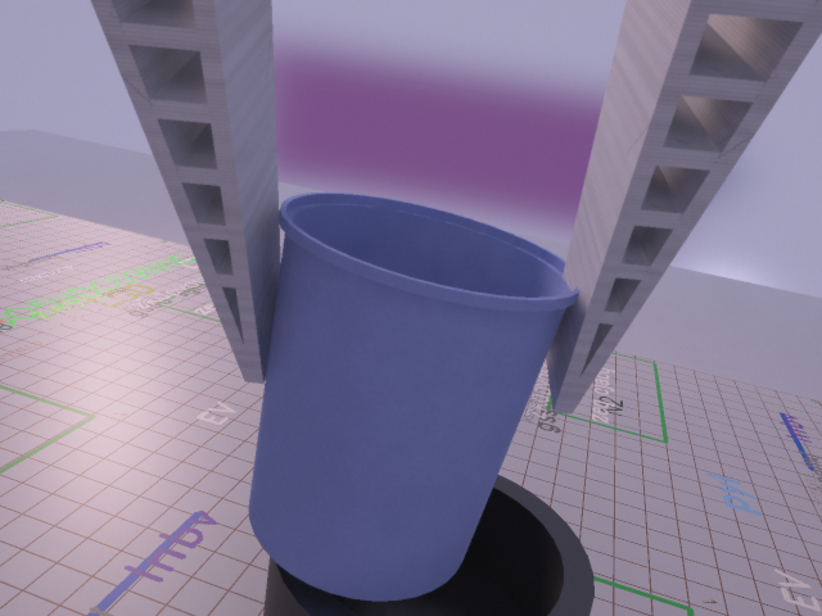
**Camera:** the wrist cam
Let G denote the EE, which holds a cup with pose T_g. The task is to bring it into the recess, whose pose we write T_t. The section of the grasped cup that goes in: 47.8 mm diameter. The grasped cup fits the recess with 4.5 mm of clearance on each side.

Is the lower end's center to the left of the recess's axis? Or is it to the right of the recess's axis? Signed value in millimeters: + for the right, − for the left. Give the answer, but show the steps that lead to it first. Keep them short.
Lower end at [359, 515], recess at [433, 539]
Gap along the axis ≈ 2.2 mm
Pushed straight in, it lands at [358, 524]
Its miss has a component of 76.9 px to the left
Scale that way ≈ 4.59 px/mm
Offset = 76.9 / 4.59 = 16.8 mm
=> -16.8
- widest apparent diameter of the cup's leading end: 221 px
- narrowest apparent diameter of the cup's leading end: 142 px
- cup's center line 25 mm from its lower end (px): [386, 417]
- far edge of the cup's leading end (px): [375, 457]
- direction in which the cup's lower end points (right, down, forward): [-0.24, 0.91, 0.33]
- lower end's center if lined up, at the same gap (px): [435, 531]
